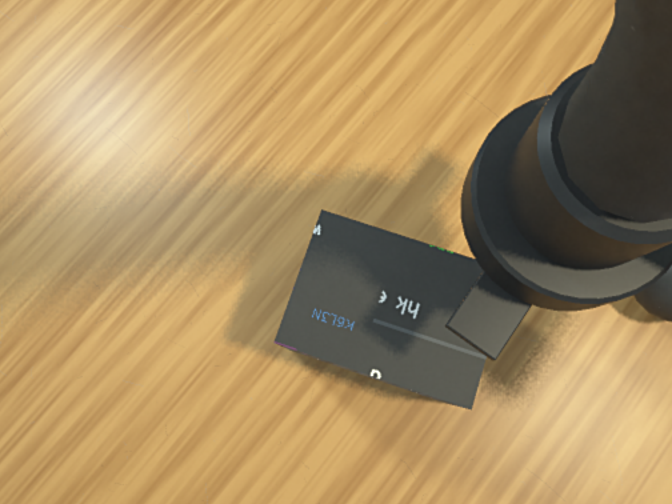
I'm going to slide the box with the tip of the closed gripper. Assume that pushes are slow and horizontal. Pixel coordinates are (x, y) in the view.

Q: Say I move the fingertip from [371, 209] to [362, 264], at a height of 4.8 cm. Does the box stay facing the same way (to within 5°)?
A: No
